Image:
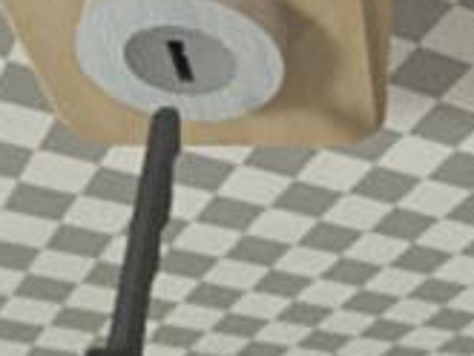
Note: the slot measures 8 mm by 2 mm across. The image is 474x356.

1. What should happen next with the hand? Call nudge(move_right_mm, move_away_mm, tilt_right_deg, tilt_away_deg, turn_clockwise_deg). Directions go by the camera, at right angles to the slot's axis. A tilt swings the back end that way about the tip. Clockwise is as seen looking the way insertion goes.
nudge(0.0, 0.0, 0, 0, 0)
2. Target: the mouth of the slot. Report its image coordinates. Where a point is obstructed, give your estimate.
(180, 61)
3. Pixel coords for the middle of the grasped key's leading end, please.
(171, 112)
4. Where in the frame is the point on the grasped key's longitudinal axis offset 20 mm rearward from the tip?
(143, 260)
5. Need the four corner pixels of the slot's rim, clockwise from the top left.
(165, 40), (182, 40), (195, 81), (179, 81)
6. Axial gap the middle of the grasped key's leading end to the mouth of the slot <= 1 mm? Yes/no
no
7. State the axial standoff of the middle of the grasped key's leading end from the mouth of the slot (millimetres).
7.8
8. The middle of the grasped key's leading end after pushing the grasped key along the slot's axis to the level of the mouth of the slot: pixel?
(180, 61)
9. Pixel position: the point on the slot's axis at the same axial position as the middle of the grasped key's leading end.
(171, 112)
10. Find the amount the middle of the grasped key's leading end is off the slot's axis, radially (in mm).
0.0
